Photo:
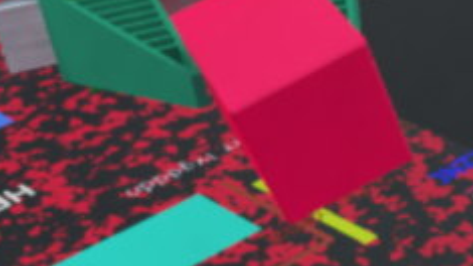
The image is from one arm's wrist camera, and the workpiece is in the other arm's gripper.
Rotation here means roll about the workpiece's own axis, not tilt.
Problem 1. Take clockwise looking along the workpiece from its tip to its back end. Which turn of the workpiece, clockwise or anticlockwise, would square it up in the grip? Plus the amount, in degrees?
Clockwise, 15°
